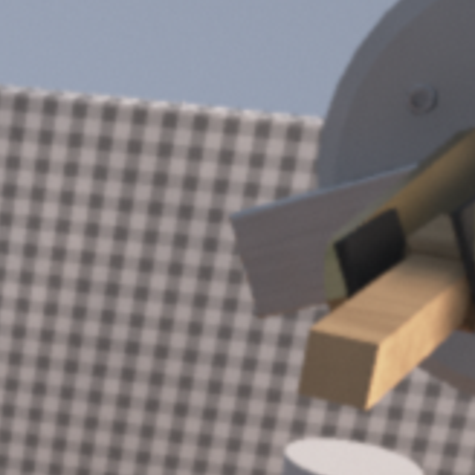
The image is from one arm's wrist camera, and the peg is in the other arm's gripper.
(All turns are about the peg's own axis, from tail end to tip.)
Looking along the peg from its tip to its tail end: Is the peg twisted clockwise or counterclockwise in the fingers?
clockwise
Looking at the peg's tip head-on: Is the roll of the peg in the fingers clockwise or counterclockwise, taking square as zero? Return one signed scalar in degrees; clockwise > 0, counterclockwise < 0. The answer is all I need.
26
